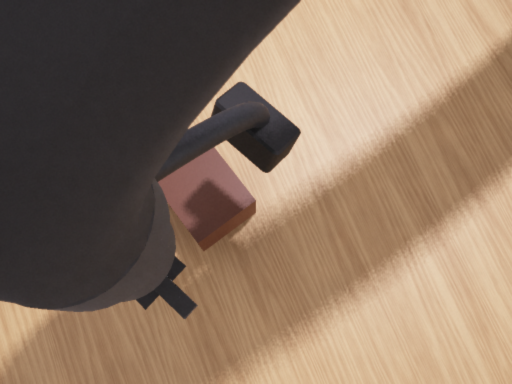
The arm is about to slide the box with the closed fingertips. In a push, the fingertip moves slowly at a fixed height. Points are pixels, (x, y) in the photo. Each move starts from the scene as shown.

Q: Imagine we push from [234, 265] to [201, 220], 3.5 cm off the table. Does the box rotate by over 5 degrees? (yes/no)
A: yes

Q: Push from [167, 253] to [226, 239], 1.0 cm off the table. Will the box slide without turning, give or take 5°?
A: No.
